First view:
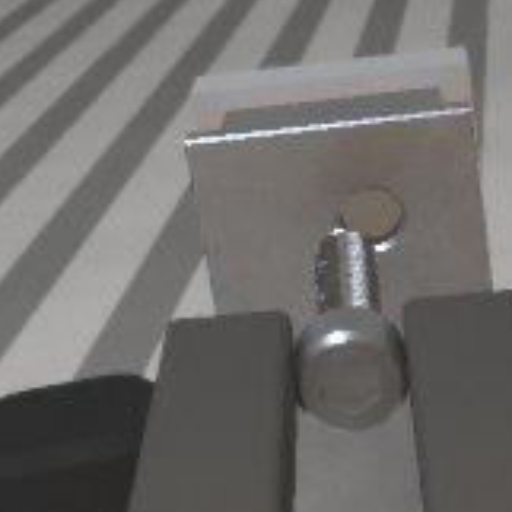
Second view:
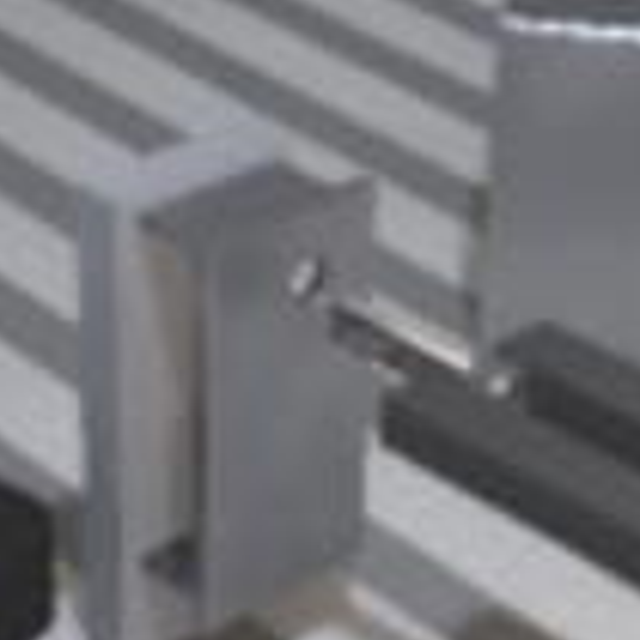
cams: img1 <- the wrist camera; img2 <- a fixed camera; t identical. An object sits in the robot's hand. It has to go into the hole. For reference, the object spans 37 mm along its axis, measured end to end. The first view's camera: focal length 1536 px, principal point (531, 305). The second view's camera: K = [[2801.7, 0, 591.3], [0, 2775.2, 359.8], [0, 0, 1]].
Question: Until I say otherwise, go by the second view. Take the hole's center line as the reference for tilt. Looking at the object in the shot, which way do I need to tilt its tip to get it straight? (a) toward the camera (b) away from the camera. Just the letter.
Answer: b

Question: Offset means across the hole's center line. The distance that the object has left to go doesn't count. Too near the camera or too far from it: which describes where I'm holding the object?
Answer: Too near the camera.

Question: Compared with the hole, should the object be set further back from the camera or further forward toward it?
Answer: Further back

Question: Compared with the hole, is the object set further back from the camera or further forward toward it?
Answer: Further forward

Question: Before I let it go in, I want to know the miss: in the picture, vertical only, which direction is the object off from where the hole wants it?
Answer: Down

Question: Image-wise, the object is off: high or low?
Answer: Low
